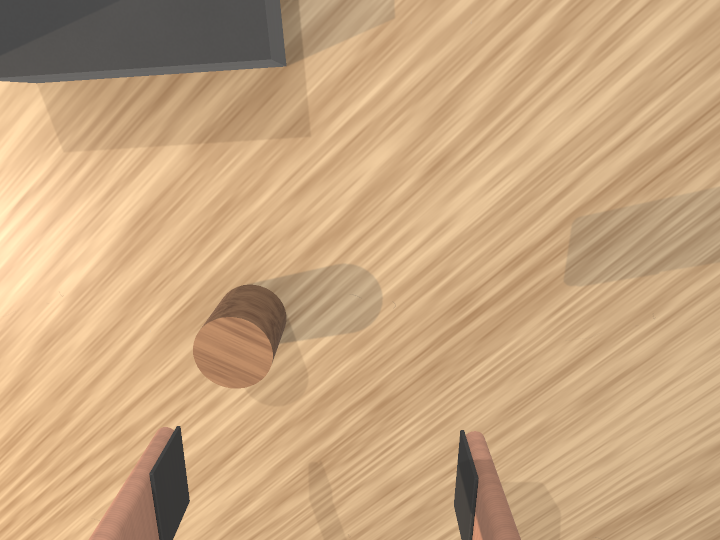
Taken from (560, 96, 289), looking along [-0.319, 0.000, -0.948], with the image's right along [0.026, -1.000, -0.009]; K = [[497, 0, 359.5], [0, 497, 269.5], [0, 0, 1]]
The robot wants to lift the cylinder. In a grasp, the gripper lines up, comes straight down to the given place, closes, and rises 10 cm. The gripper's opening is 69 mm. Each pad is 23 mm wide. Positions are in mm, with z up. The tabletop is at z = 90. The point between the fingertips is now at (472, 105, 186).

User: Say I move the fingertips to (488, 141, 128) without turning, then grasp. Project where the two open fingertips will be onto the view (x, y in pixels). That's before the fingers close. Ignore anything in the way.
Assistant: (135, 311) and (330, 314)

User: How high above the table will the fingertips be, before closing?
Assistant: 38 mm

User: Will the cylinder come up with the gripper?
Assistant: No.
